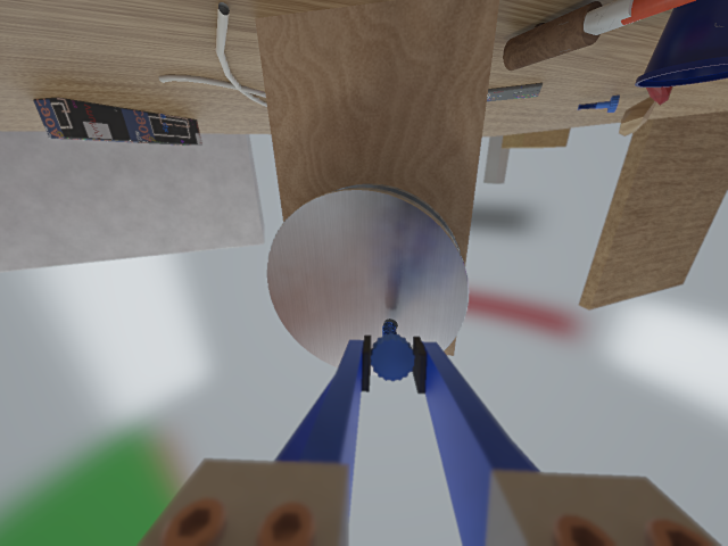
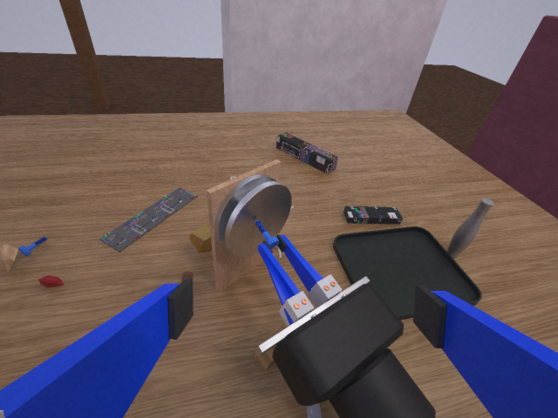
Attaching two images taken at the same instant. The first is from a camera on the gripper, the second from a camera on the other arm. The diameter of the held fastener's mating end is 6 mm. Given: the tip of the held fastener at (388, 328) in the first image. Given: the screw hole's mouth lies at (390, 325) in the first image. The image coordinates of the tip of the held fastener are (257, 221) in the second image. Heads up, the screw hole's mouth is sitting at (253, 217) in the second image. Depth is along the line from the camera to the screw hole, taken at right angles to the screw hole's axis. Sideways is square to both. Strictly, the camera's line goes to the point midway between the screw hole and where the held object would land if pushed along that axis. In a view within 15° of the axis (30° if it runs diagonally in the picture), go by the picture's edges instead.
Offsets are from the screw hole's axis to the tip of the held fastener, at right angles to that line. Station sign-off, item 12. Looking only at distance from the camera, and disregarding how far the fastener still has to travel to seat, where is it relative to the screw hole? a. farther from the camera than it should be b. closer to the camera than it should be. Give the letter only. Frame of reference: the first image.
b
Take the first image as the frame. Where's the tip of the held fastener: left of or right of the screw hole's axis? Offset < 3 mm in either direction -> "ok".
ok
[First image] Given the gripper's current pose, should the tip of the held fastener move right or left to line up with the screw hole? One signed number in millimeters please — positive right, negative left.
0.4
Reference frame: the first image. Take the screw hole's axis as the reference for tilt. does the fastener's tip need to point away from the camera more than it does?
no
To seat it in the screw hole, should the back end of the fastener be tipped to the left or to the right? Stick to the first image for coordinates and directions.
left
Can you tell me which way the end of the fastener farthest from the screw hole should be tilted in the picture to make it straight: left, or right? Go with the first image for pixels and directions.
Left
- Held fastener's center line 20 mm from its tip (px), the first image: (391, 347)
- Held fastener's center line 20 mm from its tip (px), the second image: (267, 237)
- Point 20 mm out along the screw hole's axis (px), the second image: (267, 228)
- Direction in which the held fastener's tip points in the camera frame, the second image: [-0.54, -0.73, 0.41]
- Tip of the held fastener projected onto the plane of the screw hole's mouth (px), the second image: (253, 219)
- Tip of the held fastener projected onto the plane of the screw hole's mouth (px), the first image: (390, 321)
